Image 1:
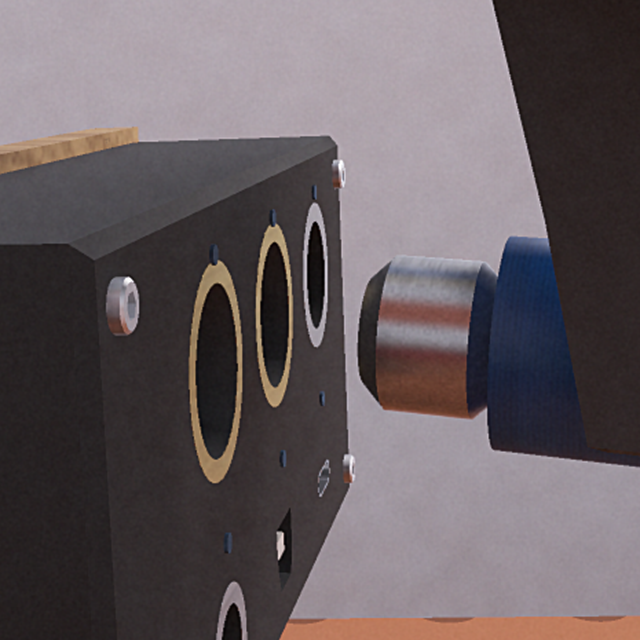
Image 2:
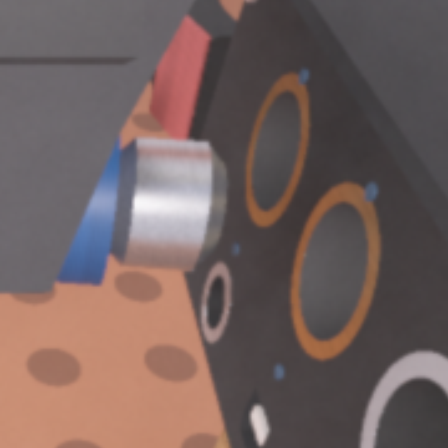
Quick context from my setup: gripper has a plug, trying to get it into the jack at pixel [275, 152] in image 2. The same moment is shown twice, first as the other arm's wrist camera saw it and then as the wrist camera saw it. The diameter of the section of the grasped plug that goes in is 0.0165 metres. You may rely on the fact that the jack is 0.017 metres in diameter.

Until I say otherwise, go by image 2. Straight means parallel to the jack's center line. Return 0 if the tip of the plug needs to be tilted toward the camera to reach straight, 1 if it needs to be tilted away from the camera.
1
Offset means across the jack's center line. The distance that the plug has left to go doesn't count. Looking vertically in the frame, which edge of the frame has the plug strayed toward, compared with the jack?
The bottom edge
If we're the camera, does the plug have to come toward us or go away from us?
away from us
